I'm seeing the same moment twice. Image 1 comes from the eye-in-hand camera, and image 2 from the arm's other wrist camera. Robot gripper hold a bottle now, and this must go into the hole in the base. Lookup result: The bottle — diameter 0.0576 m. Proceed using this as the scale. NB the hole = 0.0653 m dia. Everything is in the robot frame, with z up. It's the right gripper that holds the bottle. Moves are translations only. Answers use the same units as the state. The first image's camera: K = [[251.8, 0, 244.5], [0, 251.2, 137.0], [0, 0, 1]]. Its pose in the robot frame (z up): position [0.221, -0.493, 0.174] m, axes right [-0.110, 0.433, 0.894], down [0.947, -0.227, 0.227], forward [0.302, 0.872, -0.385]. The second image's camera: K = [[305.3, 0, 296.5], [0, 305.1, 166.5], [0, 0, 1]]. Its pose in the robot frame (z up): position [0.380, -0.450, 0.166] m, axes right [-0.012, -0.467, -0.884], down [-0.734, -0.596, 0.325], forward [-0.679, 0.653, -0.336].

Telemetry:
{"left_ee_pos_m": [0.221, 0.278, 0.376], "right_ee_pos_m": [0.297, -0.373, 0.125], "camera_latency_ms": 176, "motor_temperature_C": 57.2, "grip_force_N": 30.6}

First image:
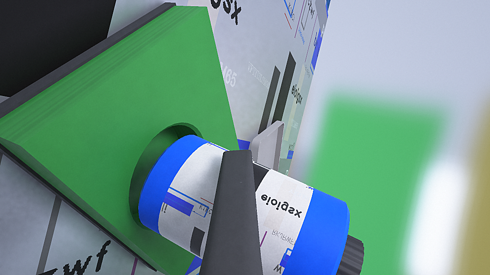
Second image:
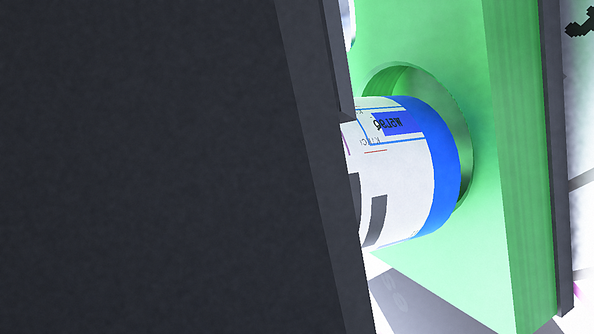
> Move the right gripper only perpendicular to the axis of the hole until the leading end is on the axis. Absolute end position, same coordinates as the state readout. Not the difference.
[0.301, -0.364, 0.125]
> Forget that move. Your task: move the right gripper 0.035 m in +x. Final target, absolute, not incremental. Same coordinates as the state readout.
[0.332, -0.373, 0.125]
